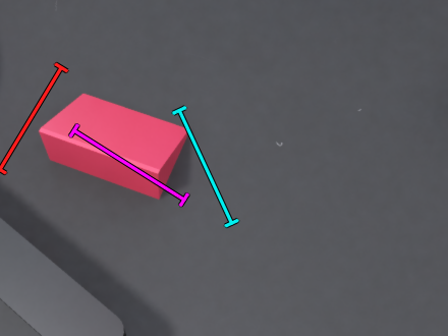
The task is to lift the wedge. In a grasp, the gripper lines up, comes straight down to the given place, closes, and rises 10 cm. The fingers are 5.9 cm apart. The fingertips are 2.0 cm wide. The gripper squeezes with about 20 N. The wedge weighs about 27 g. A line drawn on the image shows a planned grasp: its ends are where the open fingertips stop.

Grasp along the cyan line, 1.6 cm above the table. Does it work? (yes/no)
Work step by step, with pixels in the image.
Open fingertips: [179, 110] and [231, 223]
Way in: clear.
Between the pads: nothing. They close 0.1 cm short of it.
Answer: no
